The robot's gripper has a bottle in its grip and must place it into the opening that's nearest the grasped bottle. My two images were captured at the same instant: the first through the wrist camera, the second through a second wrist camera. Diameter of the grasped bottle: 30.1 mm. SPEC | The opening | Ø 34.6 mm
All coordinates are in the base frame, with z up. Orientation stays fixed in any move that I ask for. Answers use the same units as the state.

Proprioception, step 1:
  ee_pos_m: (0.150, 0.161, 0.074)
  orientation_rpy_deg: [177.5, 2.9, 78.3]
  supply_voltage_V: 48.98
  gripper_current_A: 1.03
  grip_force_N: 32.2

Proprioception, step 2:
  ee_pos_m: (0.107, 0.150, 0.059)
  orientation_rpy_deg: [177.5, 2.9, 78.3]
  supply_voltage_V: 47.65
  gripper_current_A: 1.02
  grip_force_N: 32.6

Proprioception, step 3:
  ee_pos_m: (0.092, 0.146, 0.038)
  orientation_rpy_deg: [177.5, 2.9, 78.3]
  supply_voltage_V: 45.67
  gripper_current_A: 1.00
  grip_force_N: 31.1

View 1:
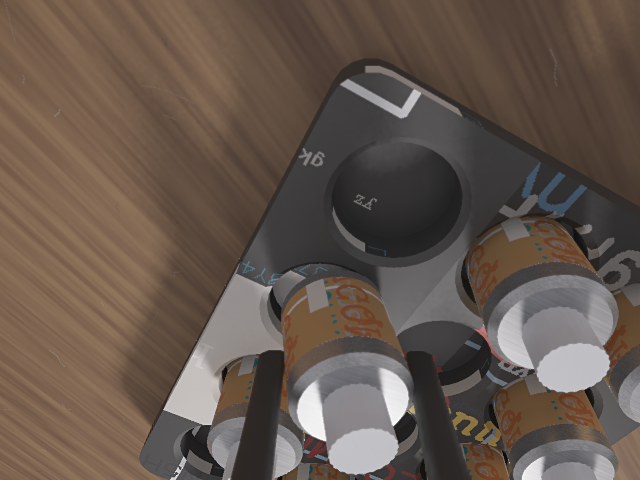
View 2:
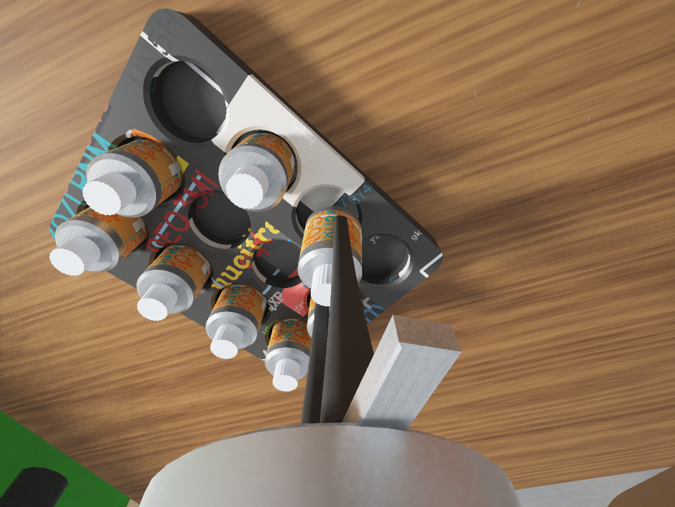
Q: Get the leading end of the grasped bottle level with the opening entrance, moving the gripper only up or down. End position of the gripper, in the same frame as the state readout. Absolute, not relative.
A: (0.092, 0.146, 0.035)

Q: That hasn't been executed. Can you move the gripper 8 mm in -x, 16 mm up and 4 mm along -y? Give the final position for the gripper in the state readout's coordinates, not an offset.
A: (0.084, 0.142, 0.054)
